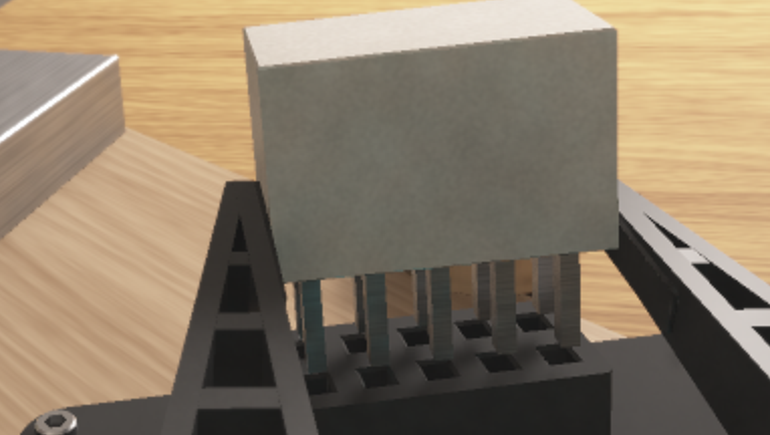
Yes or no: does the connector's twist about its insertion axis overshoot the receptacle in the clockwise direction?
Yes

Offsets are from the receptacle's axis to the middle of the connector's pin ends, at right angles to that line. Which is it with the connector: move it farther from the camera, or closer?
Move it farther from the camera, 1.0 mm.

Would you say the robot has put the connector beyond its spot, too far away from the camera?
No

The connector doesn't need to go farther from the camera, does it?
Yes, it does.

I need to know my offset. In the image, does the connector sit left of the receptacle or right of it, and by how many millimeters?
Right of it, 0.8 mm
